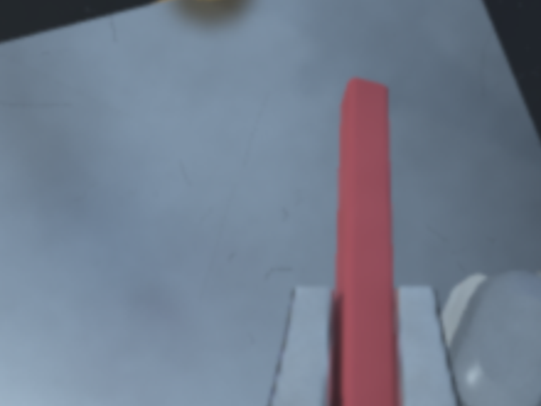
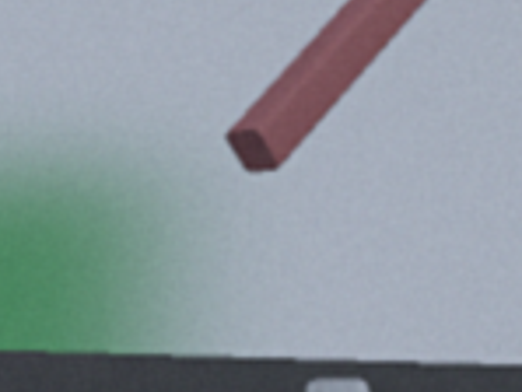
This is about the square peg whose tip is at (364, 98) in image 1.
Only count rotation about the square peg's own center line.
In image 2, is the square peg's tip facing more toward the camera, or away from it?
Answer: Toward

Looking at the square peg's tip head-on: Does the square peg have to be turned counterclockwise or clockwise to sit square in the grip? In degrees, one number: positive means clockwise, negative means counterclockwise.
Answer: 16
